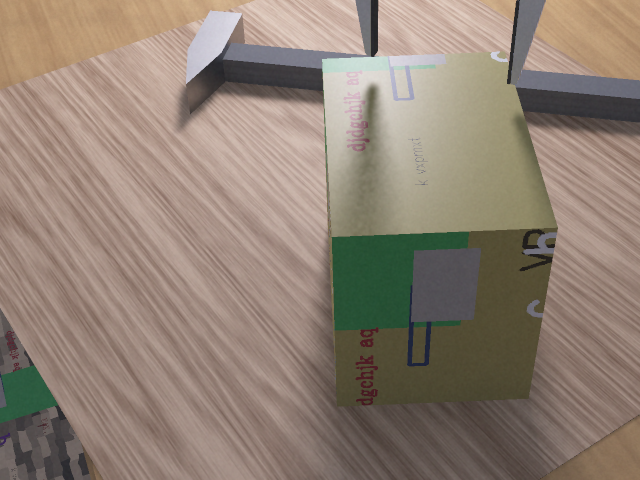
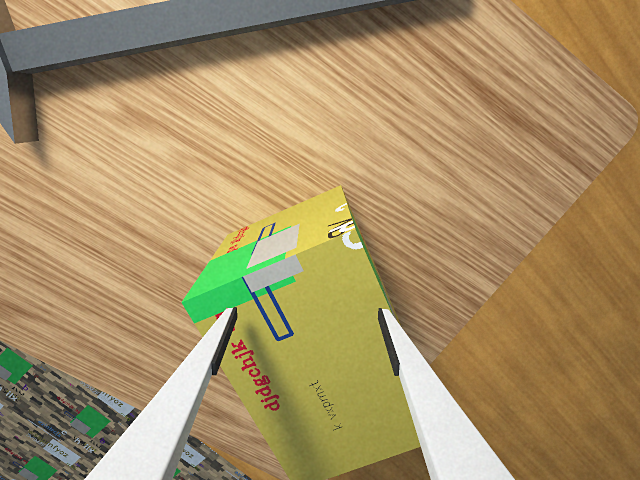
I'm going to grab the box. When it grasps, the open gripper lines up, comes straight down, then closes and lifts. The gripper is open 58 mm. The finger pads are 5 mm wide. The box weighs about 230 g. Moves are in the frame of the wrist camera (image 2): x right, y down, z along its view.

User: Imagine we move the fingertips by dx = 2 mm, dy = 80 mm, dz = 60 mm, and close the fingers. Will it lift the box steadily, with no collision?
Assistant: No

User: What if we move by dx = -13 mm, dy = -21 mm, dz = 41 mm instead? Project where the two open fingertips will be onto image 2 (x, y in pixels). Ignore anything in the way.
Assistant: (227, 256) and (340, 257)

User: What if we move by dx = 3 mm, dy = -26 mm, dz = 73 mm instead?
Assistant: (266, 247) and (364, 248)
